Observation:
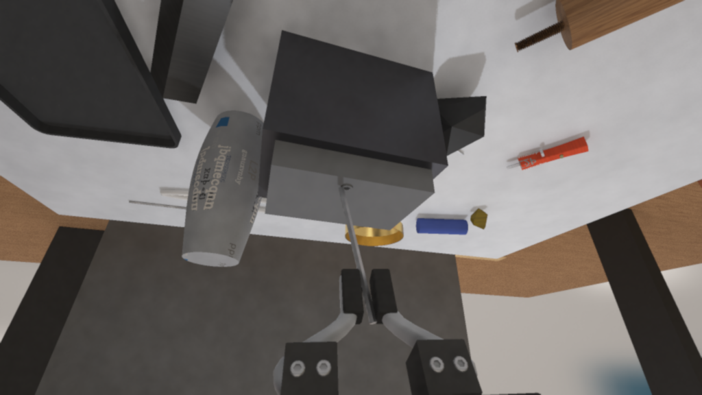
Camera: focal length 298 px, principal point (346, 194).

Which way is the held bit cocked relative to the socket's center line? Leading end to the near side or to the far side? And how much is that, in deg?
far side, 10°
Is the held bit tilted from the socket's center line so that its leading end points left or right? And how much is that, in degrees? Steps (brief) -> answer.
Leading end at (341, 188)
50 mm back along its center line: (362, 276)
If it were straight, that would be at (337, 283)
The difference has a component of 23.5 px right
At about 2.24 px/mm, that's 23.5 / 2.24 = 10.5 mm
Its back end leans asin(10.5 / 50) = 12° that way, so its leading end points left
=> left, 12°
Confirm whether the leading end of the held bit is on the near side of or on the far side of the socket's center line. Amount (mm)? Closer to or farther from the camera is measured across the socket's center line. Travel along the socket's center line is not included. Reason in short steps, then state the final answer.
Leading end at (341, 188), socket at (346, 188)
Gap along the axis ≈ 0.5 mm
Pushed straight in, it lands at (341, 187)
Its miss has a component of 1.1 px to the near side
Scale that way ≈ 0.91 px/mm
Offset = 1.1 / 0.91 = 1.2 mm
=> near side, 1.2 mm
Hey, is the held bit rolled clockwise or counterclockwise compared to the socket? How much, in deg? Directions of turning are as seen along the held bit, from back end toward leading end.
Hard to tell from this view: probably between 27° clockwise and 51° counterclockwise. I'd look again from closer, or from another side.
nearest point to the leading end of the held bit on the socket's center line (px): (346, 189)
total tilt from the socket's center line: 15°
